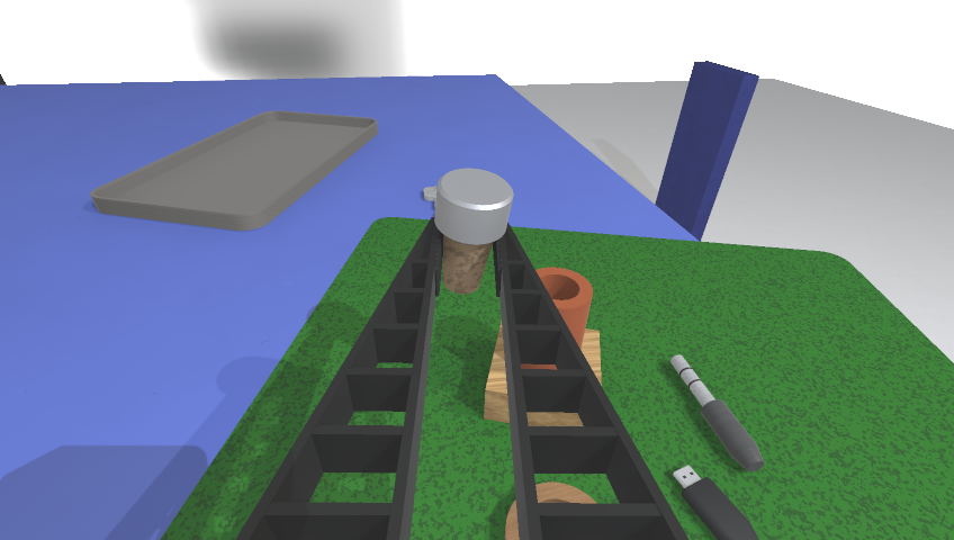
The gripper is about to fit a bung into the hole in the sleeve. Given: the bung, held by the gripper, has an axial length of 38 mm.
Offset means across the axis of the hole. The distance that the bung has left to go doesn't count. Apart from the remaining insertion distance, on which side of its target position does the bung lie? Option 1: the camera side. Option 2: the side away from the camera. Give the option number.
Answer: 1

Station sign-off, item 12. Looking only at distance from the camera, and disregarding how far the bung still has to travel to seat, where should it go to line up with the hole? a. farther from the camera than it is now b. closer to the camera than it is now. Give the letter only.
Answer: a

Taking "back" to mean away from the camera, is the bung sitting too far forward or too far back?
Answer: too far forward

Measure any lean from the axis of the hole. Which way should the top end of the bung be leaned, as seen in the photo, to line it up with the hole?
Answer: Left

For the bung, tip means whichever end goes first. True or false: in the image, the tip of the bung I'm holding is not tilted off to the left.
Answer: False

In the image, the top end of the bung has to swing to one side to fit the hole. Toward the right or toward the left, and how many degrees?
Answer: Toward the left, 7°

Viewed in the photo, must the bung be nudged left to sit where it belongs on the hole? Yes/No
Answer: No

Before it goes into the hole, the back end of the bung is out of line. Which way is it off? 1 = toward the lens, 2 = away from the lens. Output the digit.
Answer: 1

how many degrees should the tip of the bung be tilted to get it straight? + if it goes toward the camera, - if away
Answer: +5°
